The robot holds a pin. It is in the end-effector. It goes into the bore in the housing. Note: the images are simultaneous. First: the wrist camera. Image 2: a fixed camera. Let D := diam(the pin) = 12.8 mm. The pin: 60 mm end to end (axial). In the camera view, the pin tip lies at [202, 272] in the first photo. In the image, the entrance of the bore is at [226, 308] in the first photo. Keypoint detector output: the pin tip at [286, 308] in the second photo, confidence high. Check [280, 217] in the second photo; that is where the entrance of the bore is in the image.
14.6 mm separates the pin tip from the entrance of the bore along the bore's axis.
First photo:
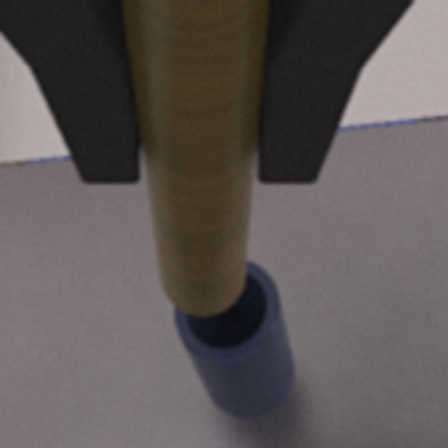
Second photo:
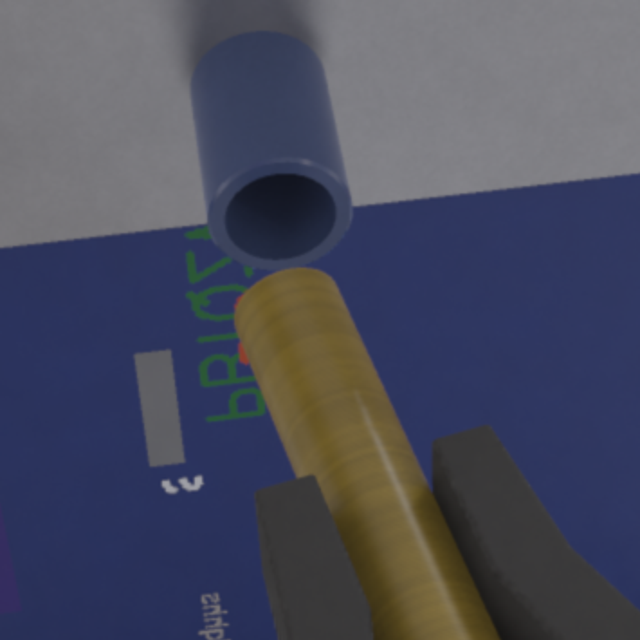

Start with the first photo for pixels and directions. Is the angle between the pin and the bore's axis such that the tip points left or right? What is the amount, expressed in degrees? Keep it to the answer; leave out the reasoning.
Left, 9°

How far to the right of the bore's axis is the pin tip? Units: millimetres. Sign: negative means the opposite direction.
-1.5

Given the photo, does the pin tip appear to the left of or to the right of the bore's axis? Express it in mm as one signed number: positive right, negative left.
-1.5

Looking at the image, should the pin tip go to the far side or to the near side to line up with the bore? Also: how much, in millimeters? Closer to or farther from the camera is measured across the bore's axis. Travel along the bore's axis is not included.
Far side, 1.1 mm

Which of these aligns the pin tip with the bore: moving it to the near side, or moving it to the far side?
Far side

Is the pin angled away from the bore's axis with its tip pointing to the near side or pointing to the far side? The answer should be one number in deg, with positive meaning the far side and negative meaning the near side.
7

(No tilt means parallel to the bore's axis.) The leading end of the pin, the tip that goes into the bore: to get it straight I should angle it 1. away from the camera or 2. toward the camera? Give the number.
2
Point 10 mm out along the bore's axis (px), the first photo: [214, 277]
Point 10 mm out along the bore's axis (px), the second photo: [290, 271]
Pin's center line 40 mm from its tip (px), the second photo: [399, 567]
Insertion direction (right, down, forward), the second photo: [-0.15, -0.65, 0.75]
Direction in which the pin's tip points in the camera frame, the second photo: [-0.33, -0.66, 0.67]
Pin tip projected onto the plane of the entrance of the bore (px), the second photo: [273, 228]
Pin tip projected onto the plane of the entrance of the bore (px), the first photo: [219, 318]
